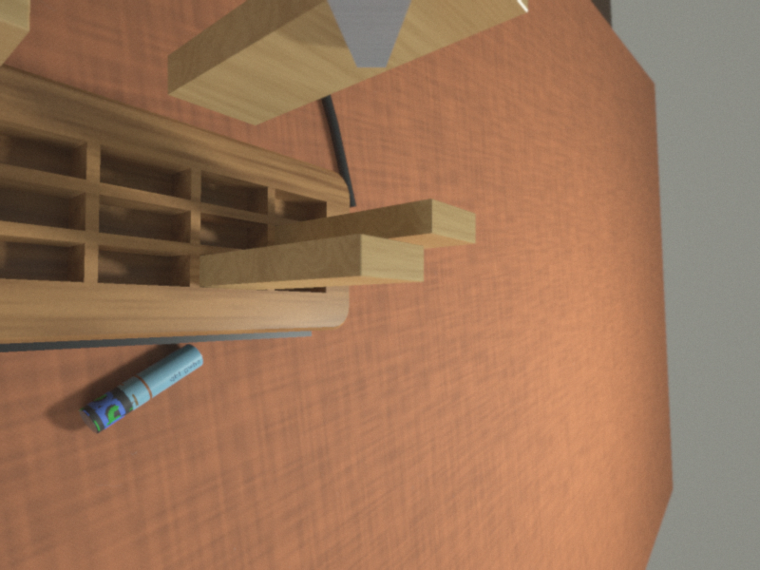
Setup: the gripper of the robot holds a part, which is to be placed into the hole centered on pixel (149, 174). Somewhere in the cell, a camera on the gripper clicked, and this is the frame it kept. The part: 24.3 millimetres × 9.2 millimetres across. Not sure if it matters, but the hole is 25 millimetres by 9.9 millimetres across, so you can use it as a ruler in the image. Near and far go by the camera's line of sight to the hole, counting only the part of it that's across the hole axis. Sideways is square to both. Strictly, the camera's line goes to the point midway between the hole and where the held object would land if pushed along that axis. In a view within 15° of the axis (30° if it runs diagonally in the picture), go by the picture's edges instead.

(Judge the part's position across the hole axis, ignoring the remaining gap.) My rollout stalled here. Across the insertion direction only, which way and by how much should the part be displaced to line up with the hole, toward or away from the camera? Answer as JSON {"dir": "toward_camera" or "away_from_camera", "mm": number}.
{"dir": "toward_camera", "mm": 14}

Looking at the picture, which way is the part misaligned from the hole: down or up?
Up

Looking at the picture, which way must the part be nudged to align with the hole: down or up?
Down
